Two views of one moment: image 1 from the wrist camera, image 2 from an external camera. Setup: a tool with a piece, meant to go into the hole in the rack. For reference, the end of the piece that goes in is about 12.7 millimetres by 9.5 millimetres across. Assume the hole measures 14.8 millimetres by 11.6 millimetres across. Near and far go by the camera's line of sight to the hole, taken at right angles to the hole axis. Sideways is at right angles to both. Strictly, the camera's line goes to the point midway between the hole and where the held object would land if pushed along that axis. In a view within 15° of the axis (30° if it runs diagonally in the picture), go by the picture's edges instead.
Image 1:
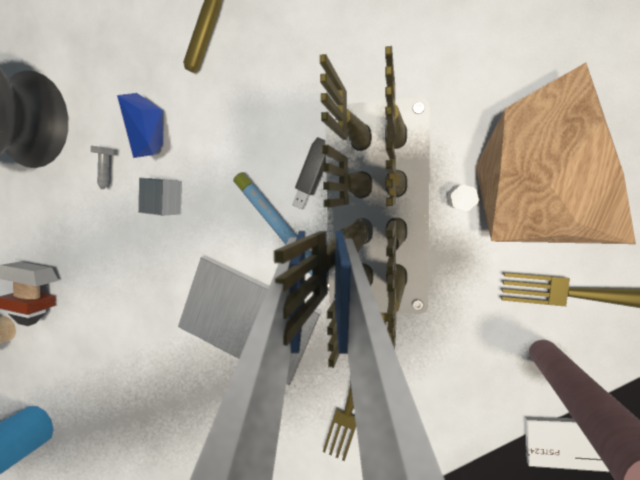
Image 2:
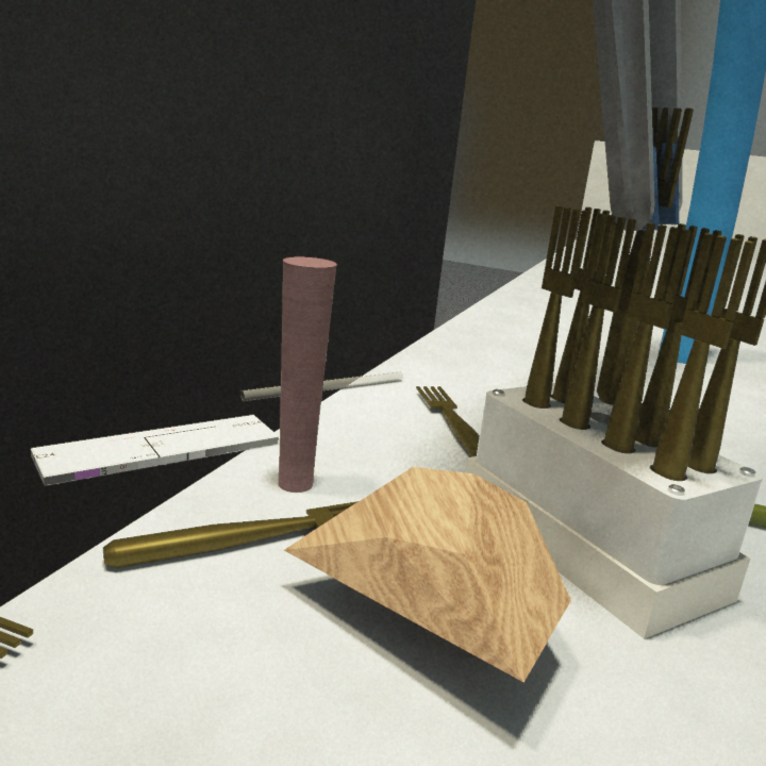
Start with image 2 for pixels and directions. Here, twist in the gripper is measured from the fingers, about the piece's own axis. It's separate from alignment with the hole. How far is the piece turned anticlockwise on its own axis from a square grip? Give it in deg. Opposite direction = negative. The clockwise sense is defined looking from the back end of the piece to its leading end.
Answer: 2.4
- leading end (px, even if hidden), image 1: [360, 232]
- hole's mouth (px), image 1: [362, 231]
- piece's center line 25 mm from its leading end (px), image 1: [353, 237]
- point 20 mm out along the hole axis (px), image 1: [357, 235]
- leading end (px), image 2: [607, 401]
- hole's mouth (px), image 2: [603, 418]
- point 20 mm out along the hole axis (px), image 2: [612, 377]
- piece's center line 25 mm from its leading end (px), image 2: [619, 350]
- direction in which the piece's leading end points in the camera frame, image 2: [-0.10, 0.94, 0.33]
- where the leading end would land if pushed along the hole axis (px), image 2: [604, 418]
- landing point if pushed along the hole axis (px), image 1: [362, 230]
